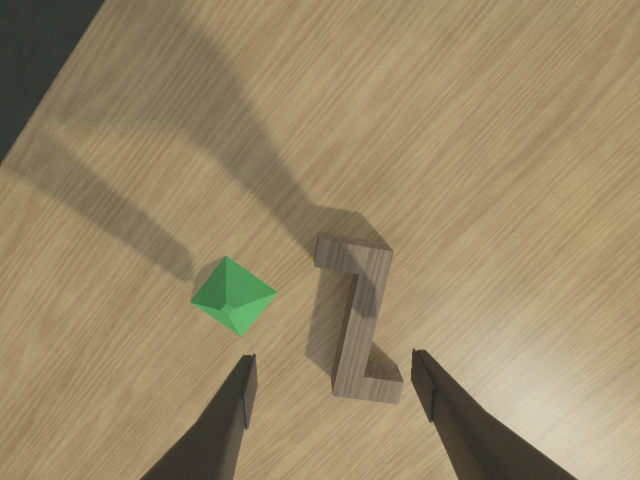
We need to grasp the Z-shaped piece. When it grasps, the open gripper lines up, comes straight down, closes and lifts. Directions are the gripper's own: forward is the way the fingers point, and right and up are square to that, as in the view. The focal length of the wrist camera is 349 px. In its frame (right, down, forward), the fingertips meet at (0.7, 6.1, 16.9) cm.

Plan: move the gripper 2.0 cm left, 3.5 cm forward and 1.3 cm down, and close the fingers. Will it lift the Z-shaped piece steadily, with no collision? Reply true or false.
false

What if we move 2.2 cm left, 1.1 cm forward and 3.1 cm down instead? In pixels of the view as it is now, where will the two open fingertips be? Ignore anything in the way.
(221, 407) and (361, 403)

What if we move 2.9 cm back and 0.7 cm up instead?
(245, 397) and (432, 391)

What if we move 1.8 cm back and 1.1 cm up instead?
(249, 372) and (424, 366)
